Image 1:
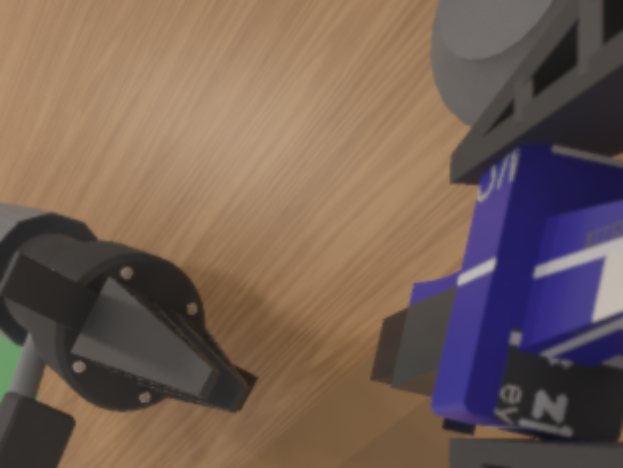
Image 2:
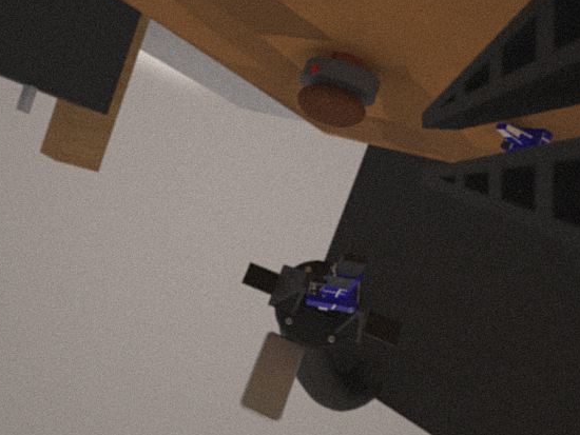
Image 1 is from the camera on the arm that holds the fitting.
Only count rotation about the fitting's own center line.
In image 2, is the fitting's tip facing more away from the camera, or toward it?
toward
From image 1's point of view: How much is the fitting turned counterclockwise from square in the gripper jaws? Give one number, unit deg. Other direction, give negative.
-12
